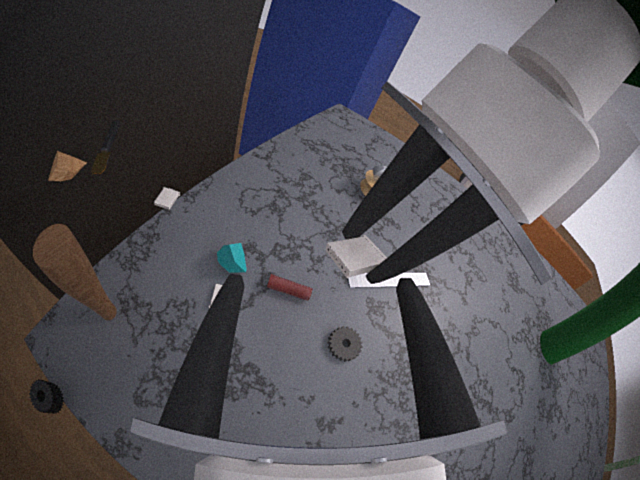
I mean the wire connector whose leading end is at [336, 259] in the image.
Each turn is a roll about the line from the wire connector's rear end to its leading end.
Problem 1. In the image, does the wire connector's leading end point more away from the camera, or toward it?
Toward

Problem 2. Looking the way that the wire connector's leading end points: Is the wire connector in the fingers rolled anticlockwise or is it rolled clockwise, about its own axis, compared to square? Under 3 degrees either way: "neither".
Clockwise
